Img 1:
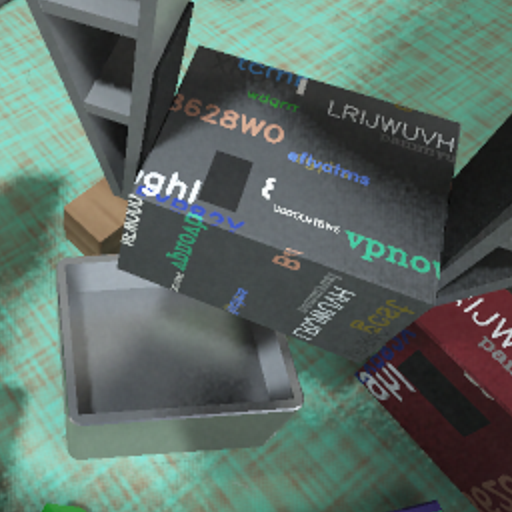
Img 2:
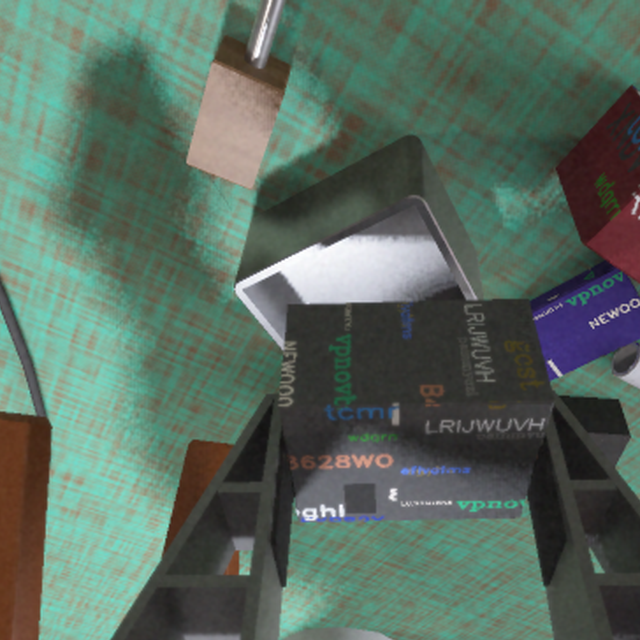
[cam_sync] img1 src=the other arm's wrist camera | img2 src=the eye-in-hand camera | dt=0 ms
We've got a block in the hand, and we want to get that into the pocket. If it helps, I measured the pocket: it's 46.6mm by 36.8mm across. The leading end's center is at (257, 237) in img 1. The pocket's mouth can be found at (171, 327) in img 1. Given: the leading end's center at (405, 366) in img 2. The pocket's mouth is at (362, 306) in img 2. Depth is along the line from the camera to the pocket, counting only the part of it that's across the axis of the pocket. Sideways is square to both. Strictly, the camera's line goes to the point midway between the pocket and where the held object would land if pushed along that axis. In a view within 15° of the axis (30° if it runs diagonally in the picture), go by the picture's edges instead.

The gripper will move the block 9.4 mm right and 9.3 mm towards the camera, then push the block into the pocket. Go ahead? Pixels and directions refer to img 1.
Not yet. That move goes the wrong way. Tilt the block's rear end 2° left and 3° away from the camera, pivoting on its leading end. Roll it 28° counterclockwise, as seen from its rear end. Move the block 9.4 mm left and 9.3 mm towards the camera. Then push it straight in.
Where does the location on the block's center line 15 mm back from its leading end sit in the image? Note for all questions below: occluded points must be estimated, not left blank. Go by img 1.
(280, 195)
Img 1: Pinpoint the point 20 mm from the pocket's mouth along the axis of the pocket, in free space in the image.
(185, 286)
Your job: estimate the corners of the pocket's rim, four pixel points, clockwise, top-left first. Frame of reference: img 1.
(64, 264), (252, 252), (294, 399), (78, 414)
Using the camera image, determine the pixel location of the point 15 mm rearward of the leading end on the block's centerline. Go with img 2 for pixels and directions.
(408, 422)
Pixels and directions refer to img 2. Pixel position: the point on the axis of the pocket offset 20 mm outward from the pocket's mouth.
(360, 361)
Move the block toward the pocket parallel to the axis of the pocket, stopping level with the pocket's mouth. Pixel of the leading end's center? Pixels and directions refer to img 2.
(402, 276)
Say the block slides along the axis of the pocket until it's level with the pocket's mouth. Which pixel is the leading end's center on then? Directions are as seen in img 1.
(223, 310)
